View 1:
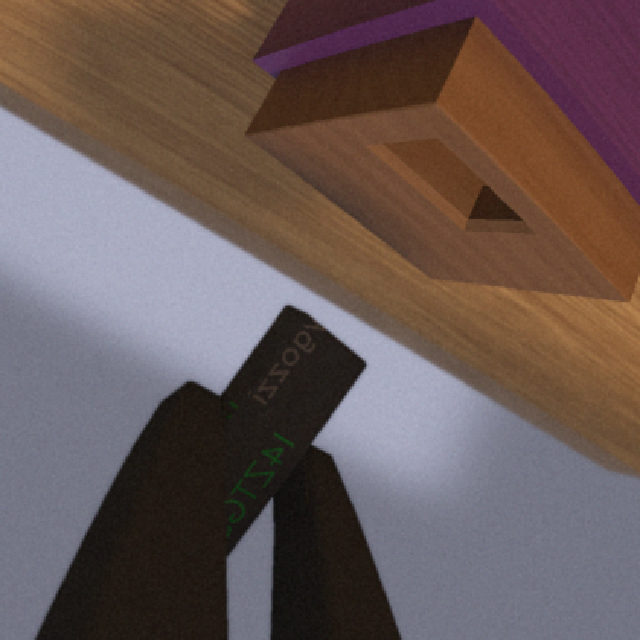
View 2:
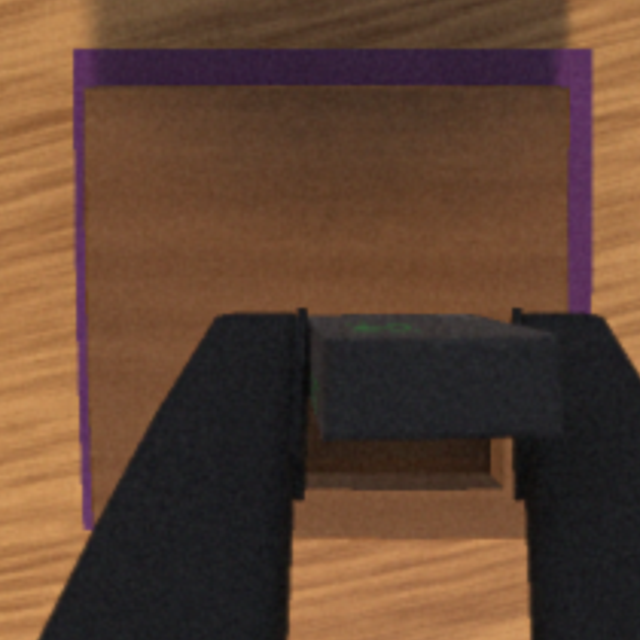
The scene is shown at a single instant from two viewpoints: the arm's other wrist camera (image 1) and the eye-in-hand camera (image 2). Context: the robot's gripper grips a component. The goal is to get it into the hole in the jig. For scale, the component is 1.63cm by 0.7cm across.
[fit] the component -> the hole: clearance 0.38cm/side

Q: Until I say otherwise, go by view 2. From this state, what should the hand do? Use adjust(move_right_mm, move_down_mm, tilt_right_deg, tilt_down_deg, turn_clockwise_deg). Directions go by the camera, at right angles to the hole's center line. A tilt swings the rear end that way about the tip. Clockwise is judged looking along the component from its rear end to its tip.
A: adjust(0.0, 13.9, -5, 7, 0)
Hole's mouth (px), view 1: (452, 189)
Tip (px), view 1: (328, 333)
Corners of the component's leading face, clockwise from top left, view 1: (290, 305), (307, 312), (365, 360), (347, 351)
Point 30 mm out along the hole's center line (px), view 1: (375, 352)
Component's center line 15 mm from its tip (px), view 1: (277, 405)
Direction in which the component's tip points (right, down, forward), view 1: [0.59, -0.80, 0.10]
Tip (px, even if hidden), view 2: (387, 349)
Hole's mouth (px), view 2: (391, 419)
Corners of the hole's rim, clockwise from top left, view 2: (290, 359), (492, 359), (491, 477), (292, 476)
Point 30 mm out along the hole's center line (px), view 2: (388, 487)
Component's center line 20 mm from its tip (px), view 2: (405, 361)
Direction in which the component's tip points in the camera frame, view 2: [-0.09, 0.14, 0.99]
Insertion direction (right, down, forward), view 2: [0.00, 0.02, 1.00]
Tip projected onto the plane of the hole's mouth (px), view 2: (391, 304)
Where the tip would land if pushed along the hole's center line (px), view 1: (398, 190)

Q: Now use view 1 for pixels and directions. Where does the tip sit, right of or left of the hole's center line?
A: Left

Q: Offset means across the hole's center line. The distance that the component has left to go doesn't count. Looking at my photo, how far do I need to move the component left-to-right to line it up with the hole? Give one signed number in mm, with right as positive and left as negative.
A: +8.2 mm
